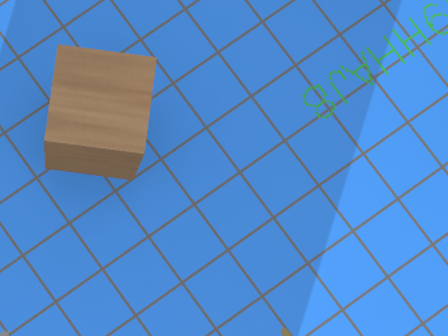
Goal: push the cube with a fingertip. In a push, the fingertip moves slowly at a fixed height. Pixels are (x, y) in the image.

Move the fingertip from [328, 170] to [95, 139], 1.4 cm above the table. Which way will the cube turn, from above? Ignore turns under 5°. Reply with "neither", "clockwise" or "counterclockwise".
clockwise
